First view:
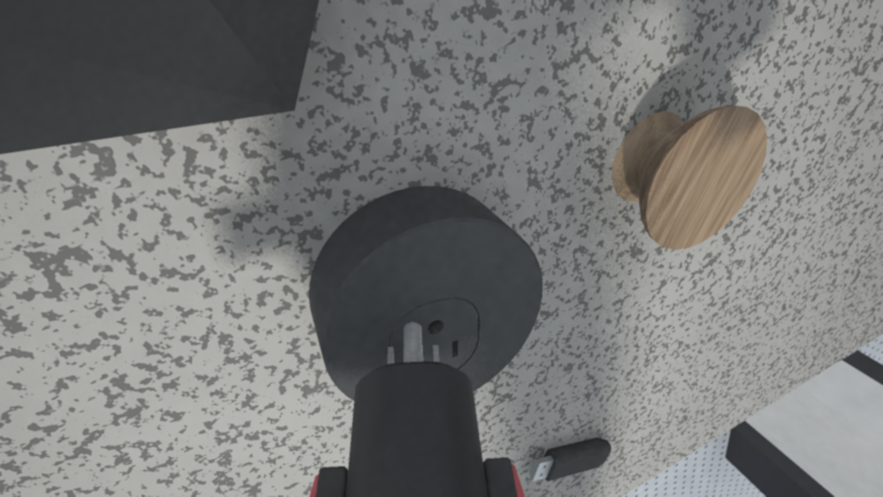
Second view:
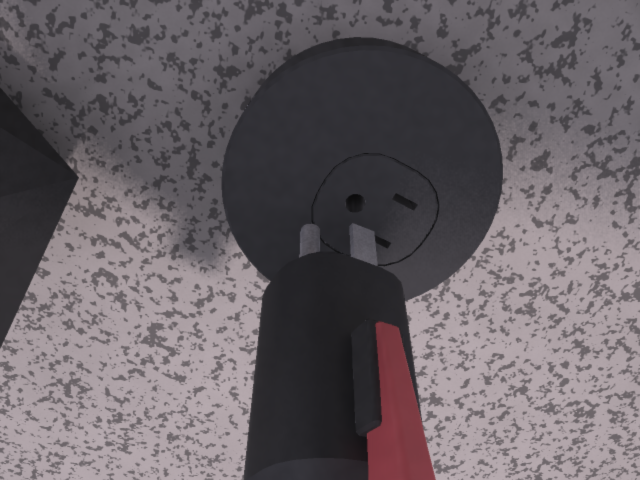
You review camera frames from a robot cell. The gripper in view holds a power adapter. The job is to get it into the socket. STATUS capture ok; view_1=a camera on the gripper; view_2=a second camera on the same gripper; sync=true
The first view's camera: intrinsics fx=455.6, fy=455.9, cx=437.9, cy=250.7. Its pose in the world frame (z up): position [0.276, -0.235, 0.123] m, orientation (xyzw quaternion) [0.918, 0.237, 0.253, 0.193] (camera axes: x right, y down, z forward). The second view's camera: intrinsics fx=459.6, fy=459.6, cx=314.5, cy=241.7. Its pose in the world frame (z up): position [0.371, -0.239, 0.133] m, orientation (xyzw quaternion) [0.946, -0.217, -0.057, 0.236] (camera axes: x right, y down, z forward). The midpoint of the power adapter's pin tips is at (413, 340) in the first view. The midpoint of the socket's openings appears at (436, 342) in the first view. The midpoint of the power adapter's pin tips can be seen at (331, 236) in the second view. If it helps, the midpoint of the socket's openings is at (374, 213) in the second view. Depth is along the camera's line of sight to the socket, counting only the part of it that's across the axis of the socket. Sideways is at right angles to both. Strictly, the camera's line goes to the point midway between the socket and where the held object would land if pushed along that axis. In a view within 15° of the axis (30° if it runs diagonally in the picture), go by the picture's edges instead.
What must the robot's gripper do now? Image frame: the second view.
Tilt the power adapter's back end 4° right and 20° closer to the camera, pivoting on its leading end. Move the power adapter 11.9 mm right and 2.0 mm closer to the camera. Then push it straight in.
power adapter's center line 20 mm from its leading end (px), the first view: (414, 404)
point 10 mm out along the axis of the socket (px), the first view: (449, 364)
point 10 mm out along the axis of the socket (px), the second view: (379, 230)
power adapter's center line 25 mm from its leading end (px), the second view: (332, 321)
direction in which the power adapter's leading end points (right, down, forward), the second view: [0.01, -0.75, 0.66]
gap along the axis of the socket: 5.3 mm
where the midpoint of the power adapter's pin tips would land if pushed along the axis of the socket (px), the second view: (330, 227)
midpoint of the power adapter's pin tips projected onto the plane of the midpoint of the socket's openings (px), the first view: (407, 329)
